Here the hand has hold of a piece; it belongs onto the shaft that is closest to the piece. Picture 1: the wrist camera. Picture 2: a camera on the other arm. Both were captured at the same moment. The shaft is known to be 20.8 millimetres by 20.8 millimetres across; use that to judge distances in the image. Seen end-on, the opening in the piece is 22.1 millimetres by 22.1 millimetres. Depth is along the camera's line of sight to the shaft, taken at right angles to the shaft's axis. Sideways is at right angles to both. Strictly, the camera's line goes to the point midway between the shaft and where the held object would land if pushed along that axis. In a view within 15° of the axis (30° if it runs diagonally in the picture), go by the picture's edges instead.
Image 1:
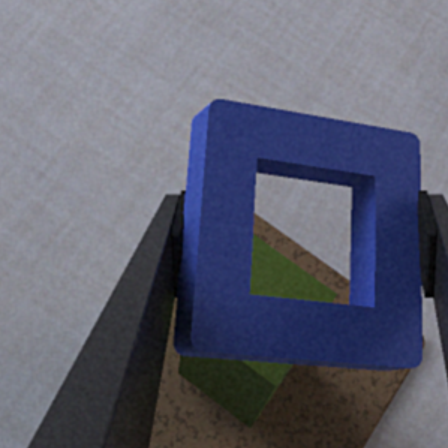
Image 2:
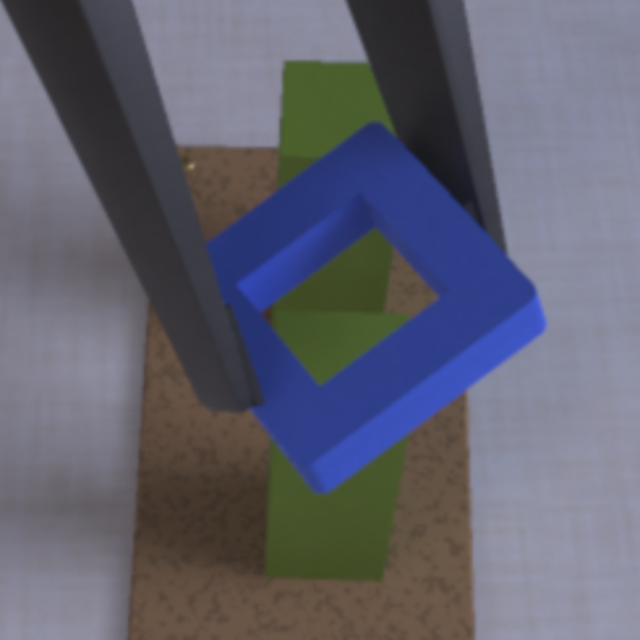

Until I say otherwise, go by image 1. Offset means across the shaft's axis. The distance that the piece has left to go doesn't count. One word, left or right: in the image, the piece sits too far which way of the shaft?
right
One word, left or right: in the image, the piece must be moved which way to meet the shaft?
left
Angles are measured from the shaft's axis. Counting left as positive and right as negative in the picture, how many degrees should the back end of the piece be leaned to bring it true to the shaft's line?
18°
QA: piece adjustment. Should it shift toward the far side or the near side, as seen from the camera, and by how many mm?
Near side, 6 mm
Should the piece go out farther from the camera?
No
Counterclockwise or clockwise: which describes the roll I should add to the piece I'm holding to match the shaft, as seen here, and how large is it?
Clockwise, 34°.
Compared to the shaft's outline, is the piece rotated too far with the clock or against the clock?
against
